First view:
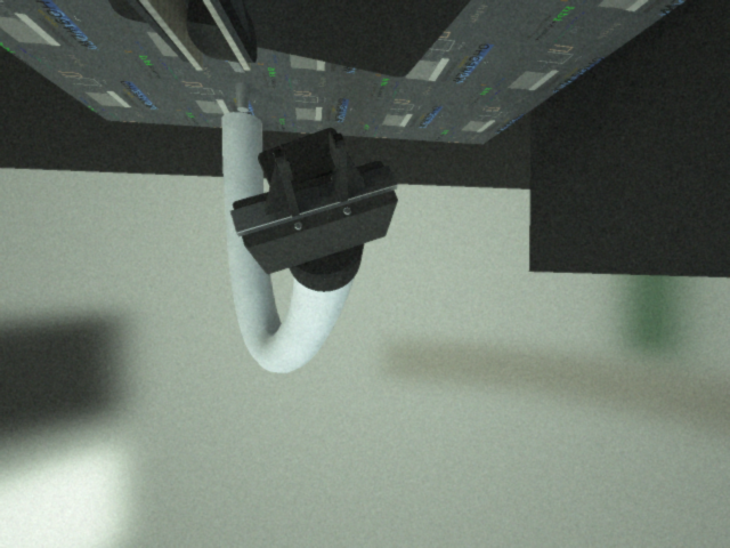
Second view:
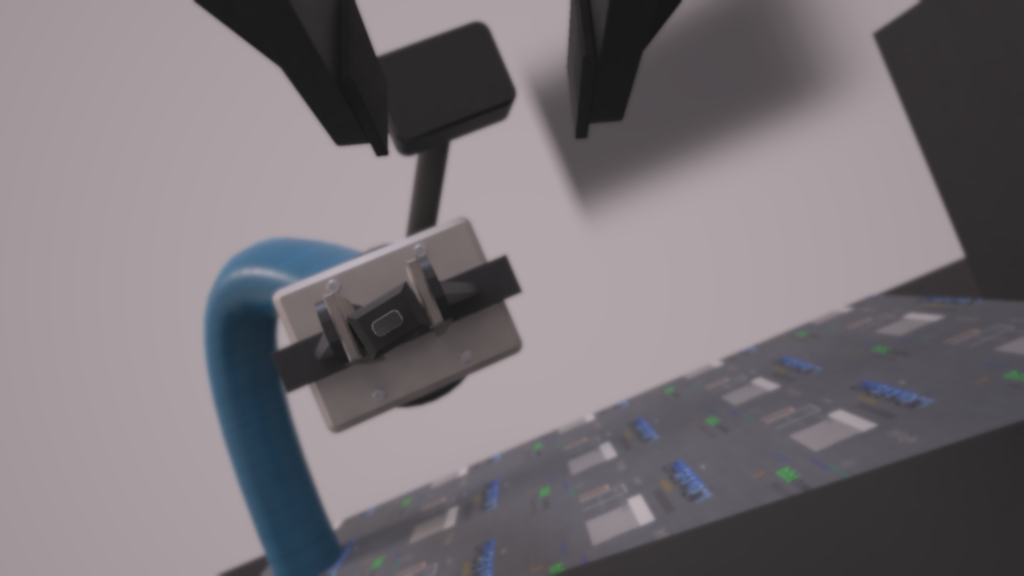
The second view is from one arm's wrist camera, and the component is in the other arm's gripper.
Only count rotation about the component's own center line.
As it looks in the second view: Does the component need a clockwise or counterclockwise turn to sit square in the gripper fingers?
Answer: clockwise

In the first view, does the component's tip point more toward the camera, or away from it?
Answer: away

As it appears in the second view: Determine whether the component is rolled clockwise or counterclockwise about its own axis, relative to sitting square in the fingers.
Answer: counterclockwise
